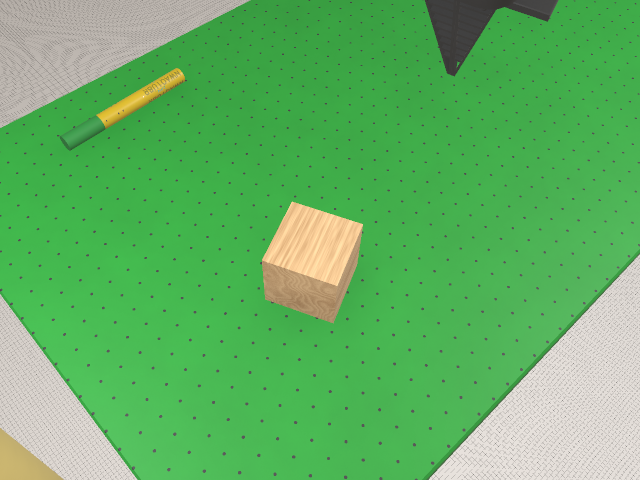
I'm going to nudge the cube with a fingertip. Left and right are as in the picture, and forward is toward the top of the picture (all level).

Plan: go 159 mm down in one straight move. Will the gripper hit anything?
No
